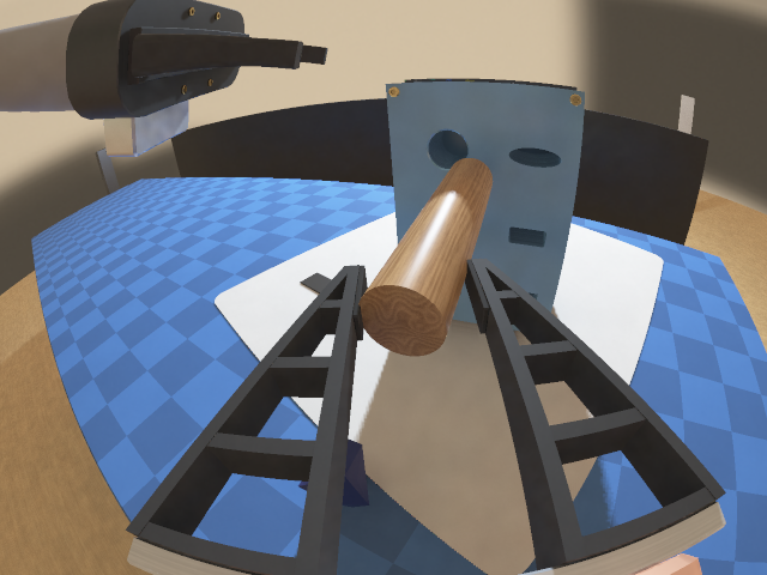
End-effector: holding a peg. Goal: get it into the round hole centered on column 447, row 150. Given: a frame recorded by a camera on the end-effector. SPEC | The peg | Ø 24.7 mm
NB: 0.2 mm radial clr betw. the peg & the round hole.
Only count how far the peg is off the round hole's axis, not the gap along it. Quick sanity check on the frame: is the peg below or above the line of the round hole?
Below
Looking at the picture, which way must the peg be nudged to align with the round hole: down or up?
Up
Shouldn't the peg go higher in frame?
Yes
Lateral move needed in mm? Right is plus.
-19 mm
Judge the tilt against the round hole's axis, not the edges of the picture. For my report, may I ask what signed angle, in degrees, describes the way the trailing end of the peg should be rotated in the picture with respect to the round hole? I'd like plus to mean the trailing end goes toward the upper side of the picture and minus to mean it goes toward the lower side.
+2°
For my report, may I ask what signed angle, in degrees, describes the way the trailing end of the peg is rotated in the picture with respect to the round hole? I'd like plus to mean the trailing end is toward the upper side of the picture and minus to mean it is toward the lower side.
-2°
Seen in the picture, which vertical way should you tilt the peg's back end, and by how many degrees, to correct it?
Up, 2°
